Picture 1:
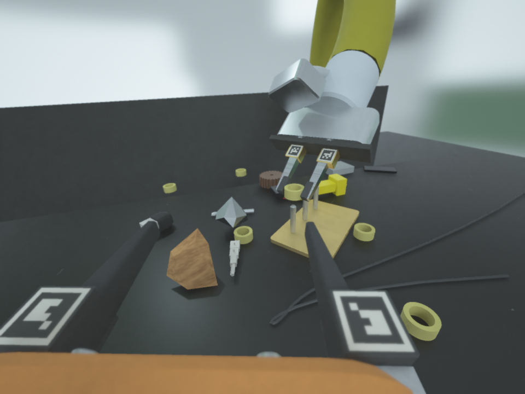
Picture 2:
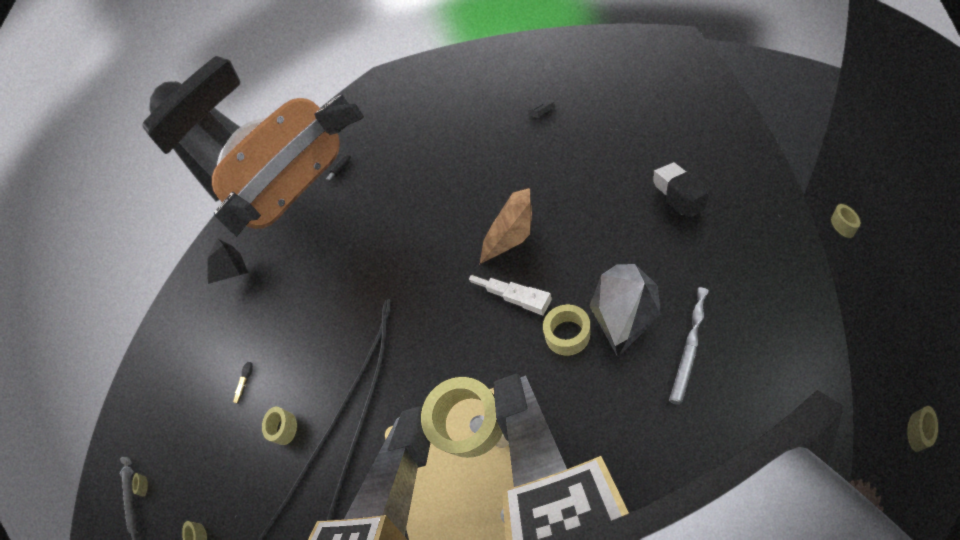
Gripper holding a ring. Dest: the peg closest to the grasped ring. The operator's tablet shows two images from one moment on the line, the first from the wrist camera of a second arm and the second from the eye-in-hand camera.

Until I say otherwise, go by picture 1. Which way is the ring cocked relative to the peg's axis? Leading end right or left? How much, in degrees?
0°

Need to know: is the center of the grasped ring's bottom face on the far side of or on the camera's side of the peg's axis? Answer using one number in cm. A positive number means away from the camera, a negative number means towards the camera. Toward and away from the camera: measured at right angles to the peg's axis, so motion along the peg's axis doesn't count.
0.2
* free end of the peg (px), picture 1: [293, 205]
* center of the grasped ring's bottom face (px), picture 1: [294, 196]
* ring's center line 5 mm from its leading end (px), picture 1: [294, 191]
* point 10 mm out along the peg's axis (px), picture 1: [293, 197]
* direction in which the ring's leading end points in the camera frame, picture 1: [0.05, 0.89, 0.44]
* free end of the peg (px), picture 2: [477, 423]
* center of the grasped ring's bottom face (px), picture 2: [469, 422]
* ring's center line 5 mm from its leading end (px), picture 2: [463, 418]
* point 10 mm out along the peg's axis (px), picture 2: [468, 416]
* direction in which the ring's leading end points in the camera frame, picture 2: [0.29, 0.59, 0.75]
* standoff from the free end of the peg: 1.0 cm
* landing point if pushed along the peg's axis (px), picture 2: [479, 429]
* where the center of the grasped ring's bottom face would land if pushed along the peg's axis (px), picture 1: [294, 204]
